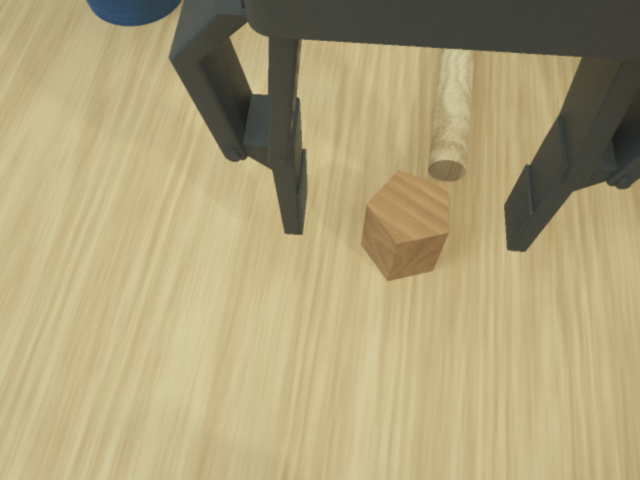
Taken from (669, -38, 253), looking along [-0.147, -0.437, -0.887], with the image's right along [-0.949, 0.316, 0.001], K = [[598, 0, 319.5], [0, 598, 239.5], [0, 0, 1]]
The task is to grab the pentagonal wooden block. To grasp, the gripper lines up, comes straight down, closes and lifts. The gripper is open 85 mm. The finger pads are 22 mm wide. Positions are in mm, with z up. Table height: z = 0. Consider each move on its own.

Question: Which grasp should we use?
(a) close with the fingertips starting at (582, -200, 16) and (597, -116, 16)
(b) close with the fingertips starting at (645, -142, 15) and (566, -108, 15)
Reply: (a)
